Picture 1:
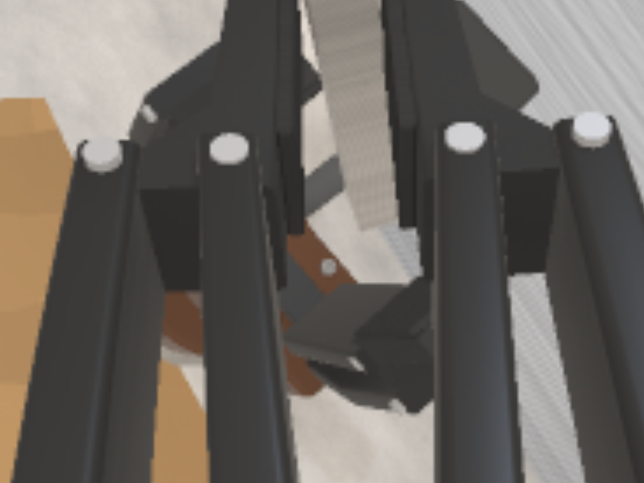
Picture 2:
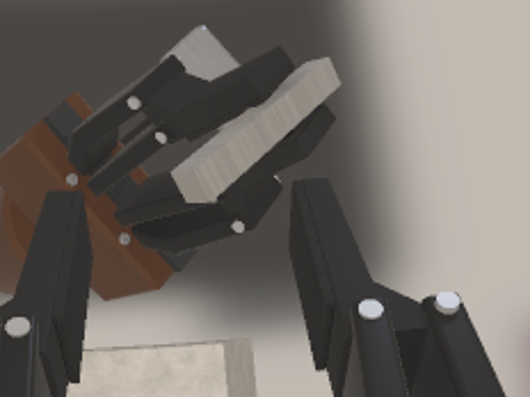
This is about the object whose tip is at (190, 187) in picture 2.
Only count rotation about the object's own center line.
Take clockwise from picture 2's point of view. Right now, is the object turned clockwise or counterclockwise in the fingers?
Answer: clockwise
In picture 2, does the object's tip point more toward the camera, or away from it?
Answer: toward
